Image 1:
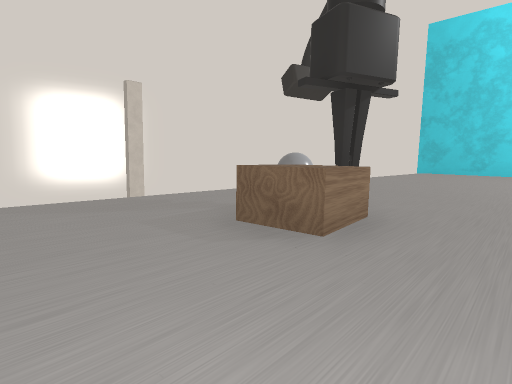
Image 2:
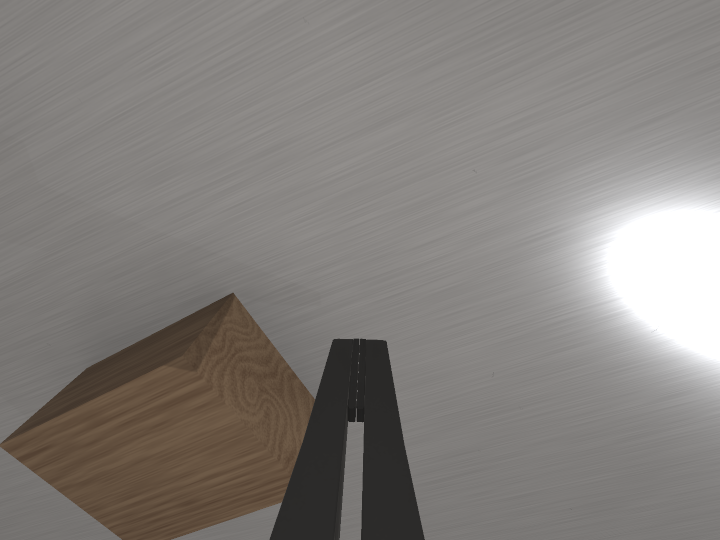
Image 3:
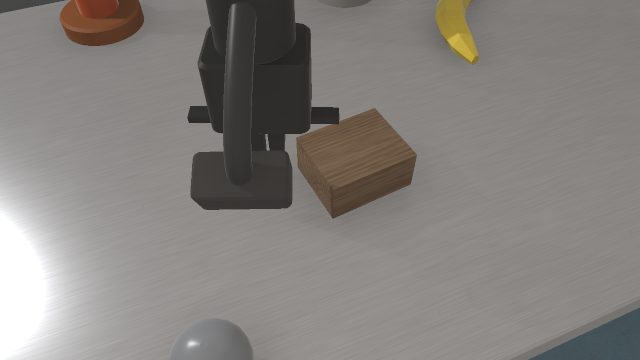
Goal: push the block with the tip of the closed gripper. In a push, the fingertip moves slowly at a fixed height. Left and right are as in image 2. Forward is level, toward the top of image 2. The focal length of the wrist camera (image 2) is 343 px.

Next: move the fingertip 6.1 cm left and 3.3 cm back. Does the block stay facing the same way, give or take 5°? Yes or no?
Yes

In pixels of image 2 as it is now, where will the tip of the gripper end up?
(199, 413)

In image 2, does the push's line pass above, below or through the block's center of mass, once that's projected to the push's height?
Through it
